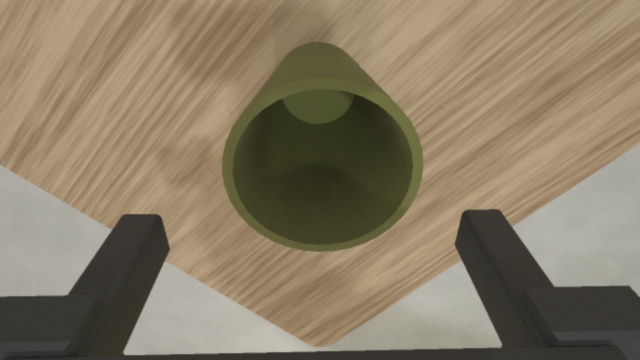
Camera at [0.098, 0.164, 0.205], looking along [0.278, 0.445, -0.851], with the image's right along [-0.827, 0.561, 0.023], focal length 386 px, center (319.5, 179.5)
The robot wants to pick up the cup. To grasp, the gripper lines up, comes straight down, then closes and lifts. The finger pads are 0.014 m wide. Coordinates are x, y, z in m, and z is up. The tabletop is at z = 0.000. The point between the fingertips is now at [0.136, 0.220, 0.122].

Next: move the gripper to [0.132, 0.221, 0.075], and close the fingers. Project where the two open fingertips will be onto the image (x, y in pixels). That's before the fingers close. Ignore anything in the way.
[214, 150] and [426, 148]

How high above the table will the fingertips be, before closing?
0.075 m

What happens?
It's held firmly, and lifts cleanly.

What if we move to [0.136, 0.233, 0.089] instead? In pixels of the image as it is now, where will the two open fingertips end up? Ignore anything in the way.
[222, 197] and [442, 195]

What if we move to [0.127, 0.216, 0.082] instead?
[212, 143] and [440, 141]

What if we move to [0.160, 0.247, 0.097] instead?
[194, 265] and [405, 262]

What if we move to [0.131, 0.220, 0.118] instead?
[183, 215] and [468, 212]

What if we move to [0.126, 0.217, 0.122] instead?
[185, 208] and [487, 204]

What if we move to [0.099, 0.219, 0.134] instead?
[265, 190] and [627, 186]

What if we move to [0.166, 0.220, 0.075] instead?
[148, 192] and [349, 189]

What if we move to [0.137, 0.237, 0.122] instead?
[208, 272] and [478, 267]
